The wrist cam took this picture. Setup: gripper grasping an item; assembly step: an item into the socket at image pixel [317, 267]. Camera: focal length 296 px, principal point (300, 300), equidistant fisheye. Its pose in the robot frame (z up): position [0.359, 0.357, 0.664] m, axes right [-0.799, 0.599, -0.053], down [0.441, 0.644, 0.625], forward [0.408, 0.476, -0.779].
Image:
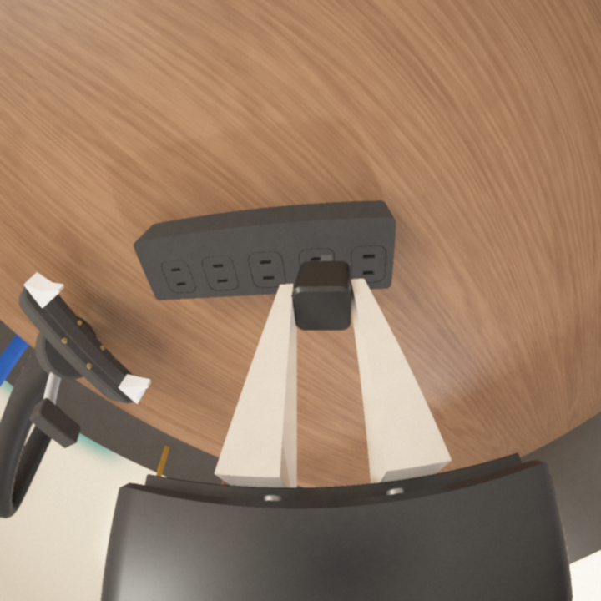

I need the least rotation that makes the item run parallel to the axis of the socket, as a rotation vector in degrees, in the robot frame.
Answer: [-8, 0, 0]
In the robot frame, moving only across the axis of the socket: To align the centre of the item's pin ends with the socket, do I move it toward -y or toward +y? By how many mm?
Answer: +y, 5.4 mm
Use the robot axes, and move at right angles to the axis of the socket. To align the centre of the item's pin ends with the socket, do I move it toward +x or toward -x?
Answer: +x
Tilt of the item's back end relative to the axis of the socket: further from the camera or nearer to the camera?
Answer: nearer
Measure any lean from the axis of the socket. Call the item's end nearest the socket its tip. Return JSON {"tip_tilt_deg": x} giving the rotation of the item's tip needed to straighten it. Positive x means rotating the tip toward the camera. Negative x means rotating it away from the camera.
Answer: {"tip_tilt_deg": 7}
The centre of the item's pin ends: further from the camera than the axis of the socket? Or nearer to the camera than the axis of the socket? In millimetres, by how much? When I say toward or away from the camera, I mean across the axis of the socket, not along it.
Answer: nearer, 10.5 mm
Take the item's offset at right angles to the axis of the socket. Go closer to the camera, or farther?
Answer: Farther.
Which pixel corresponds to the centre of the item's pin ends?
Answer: (327, 265)
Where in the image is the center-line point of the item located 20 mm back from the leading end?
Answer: (325, 281)
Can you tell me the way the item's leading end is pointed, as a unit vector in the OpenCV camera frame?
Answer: [0.13, -0.53, 0.84]
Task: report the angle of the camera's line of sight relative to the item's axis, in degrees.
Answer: 25 degrees
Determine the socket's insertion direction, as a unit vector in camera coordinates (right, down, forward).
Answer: [0.05, -0.62, 0.78]
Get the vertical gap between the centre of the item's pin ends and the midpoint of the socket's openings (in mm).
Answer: 15.1 mm
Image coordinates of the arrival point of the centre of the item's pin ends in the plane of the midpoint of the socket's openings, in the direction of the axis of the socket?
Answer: (326, 253)
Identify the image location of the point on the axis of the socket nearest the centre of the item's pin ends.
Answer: (317, 280)
